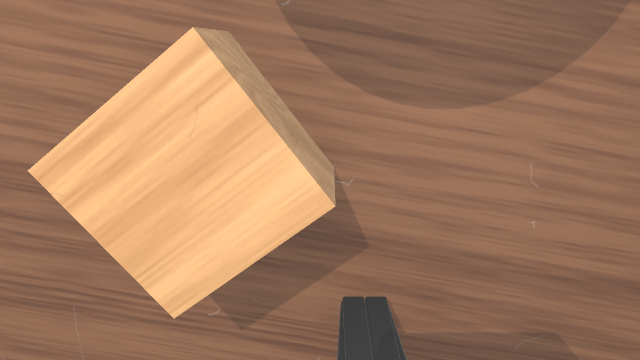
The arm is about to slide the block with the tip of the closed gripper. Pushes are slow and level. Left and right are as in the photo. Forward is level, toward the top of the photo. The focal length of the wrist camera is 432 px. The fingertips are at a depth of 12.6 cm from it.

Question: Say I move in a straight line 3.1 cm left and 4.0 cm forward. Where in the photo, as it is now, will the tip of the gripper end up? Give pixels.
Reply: (252, 203)

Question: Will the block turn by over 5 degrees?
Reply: No.

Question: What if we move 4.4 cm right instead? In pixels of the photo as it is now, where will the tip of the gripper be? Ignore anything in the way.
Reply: (514, 336)

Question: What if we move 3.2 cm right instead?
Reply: (473, 335)
